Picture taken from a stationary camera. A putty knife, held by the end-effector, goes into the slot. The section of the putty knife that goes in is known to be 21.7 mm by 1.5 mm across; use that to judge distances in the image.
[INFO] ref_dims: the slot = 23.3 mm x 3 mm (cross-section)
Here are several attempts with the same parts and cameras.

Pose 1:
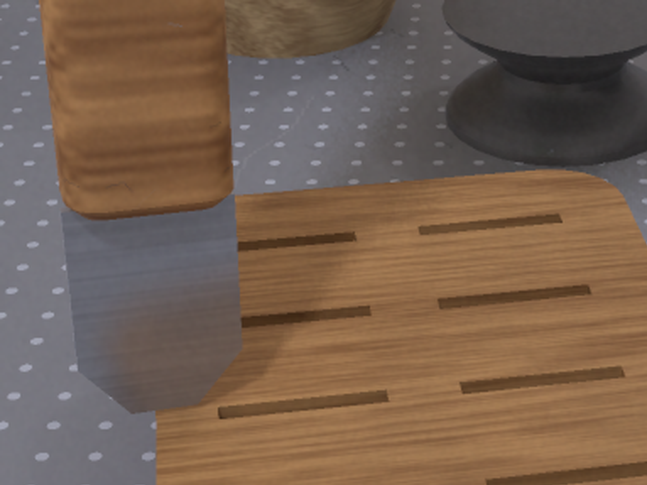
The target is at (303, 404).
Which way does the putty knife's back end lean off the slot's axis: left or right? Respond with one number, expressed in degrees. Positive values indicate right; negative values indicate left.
3
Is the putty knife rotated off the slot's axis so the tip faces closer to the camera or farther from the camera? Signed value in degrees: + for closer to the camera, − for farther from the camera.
2
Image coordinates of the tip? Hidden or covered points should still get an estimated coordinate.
(164, 407)
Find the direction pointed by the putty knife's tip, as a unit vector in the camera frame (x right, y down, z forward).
[-0.05, 0.85, 0.53]

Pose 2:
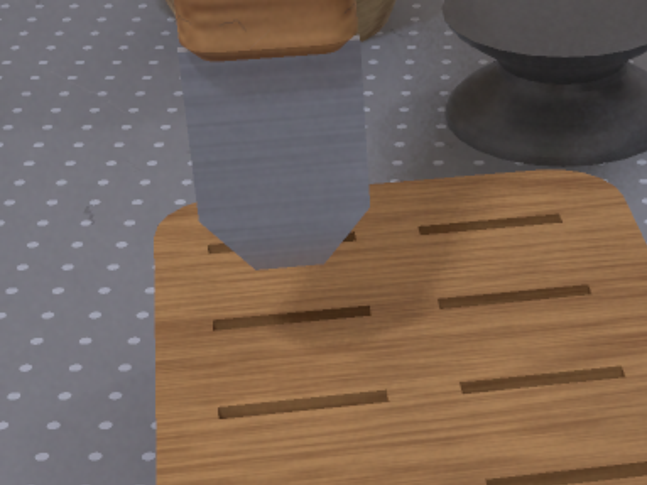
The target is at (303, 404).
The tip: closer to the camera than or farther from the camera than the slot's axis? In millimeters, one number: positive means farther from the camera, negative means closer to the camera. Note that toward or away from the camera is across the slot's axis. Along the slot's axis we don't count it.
0.5
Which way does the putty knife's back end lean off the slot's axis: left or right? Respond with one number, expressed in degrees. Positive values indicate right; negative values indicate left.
0
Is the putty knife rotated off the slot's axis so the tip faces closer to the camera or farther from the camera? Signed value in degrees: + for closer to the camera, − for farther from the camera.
0
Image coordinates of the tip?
(289, 265)
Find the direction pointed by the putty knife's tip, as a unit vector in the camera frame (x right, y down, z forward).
[0.00, 0.82, 0.57]

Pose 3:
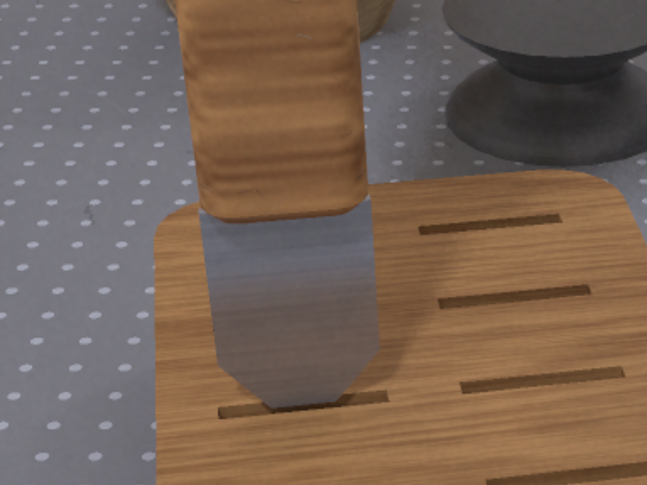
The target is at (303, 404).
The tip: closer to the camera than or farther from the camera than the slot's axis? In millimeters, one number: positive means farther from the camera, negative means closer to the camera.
0.0
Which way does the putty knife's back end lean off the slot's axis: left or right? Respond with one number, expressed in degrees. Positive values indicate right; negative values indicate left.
0
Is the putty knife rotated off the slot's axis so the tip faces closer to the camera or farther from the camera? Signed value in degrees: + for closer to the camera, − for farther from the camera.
0
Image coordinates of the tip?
(303, 403)
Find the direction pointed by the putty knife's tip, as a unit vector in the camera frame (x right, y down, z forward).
[0.00, 0.82, 0.57]

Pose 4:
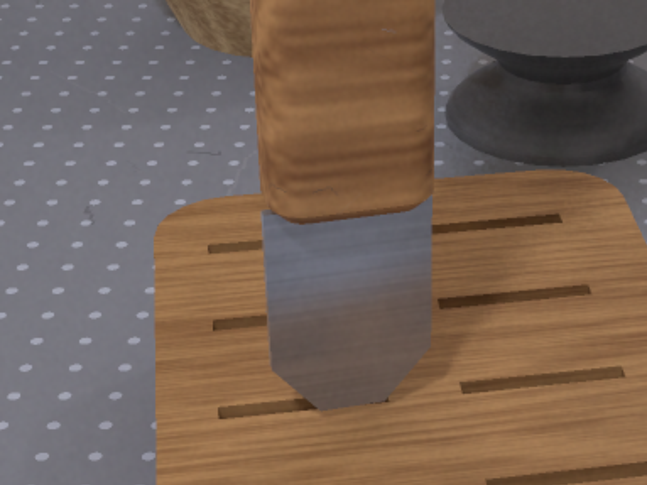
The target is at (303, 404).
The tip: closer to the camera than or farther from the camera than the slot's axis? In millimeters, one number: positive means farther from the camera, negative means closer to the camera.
-3.4
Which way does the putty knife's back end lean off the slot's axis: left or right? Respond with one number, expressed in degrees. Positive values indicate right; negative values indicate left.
2
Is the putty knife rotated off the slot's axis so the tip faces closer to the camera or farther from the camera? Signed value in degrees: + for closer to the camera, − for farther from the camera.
0
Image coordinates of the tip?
(352, 404)
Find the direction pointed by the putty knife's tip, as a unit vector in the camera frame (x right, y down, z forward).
[-0.04, 0.82, 0.57]

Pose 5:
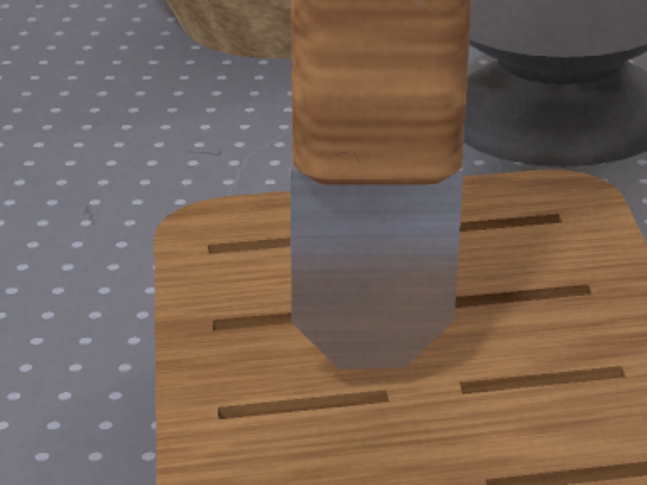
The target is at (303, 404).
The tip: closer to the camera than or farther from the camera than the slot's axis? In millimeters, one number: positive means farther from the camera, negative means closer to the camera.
0.6
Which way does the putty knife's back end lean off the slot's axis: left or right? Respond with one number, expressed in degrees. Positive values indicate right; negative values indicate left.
4
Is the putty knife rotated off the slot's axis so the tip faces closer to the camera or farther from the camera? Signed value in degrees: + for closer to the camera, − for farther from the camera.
-2
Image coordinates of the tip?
(372, 367)
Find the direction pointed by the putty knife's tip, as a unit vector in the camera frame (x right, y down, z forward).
[-0.08, 0.80, 0.59]

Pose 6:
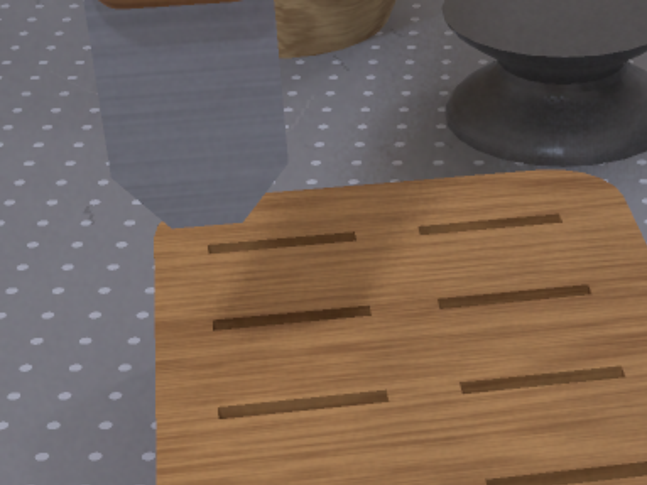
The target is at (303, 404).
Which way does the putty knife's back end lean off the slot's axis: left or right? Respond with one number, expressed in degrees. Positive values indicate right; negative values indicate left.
0
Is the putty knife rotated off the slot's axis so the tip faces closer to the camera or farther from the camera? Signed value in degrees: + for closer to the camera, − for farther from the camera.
0
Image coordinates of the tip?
(207, 224)
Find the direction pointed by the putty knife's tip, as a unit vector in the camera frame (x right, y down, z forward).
[0.00, 0.82, 0.57]

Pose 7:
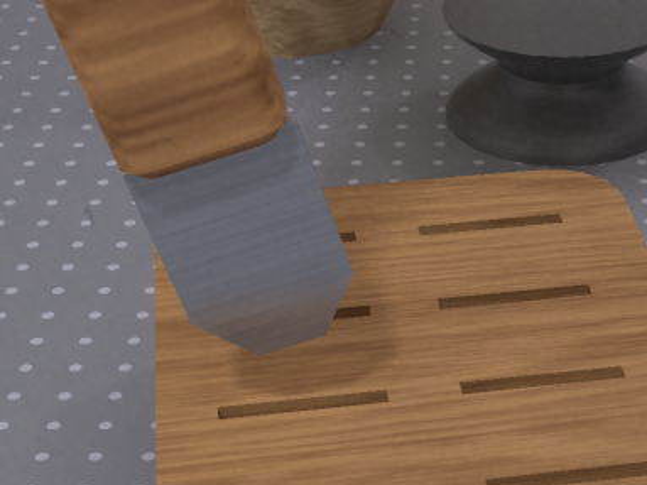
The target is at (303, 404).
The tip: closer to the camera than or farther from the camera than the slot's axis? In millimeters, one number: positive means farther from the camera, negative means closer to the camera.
-4.9
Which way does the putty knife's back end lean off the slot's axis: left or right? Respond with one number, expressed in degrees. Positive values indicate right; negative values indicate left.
-14
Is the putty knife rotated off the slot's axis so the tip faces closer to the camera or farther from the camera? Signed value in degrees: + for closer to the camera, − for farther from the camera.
-2
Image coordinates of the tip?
(292, 344)
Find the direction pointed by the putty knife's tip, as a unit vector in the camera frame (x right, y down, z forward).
[0.24, 0.75, 0.62]

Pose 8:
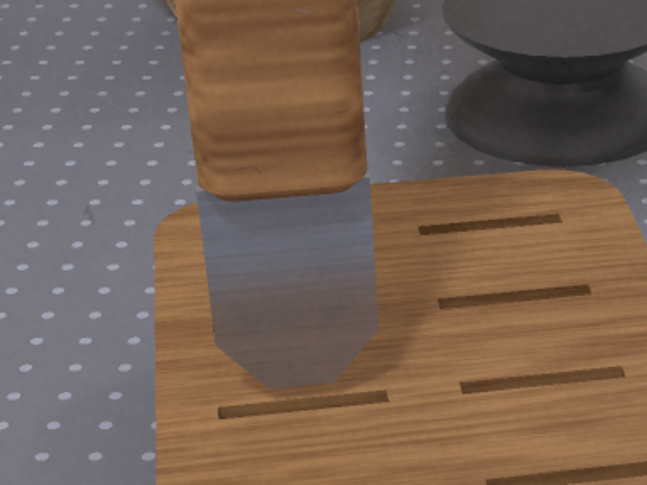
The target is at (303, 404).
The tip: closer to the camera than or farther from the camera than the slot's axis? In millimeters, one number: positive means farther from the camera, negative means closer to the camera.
0.0
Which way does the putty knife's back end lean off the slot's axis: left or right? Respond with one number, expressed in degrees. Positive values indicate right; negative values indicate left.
0
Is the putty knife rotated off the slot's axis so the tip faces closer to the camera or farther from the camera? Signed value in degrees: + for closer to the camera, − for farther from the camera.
0
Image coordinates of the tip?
(301, 384)
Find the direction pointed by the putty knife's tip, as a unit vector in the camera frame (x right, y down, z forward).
[0.00, 0.82, 0.57]
